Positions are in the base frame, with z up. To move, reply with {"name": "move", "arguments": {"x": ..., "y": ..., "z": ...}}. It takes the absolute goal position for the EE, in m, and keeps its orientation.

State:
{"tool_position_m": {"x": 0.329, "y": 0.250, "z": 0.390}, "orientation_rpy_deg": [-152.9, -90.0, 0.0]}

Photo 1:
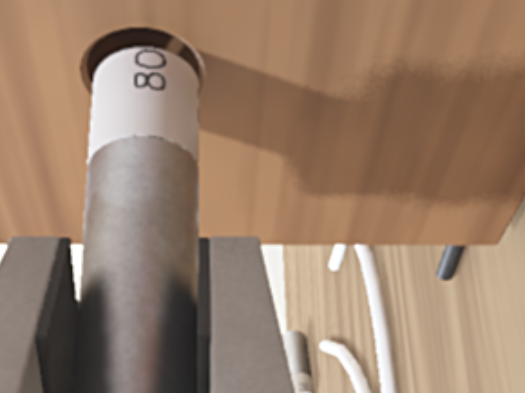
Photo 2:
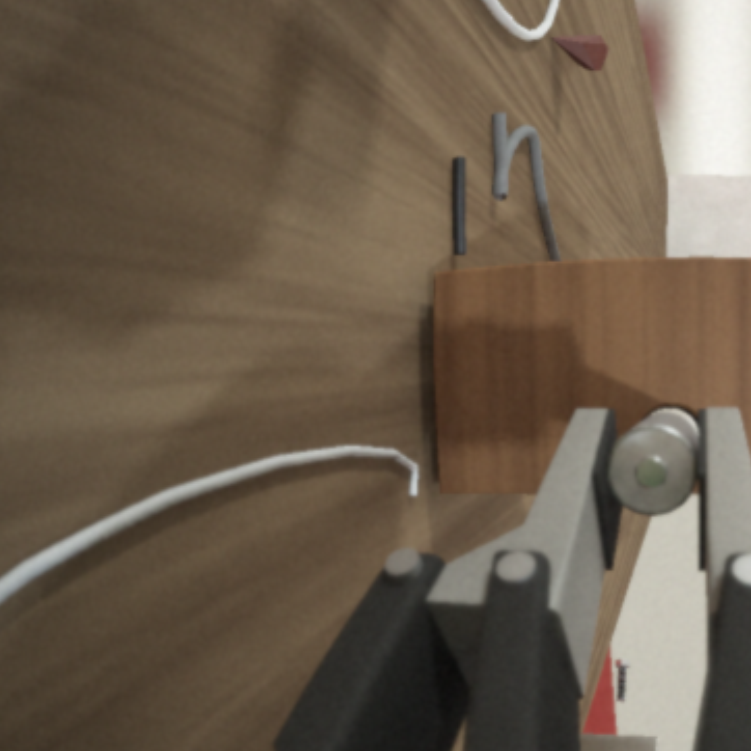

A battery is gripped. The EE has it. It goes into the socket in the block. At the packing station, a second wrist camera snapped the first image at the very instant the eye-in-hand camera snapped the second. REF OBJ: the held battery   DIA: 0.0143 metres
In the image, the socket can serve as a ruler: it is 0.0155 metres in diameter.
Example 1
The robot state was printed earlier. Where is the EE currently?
{"x": 0.329, "y": 0.250, "z": 0.390}
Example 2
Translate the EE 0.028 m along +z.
{"name": "move", "arguments": {"x": 0.329, "y": 0.250, "z": 0.418}}
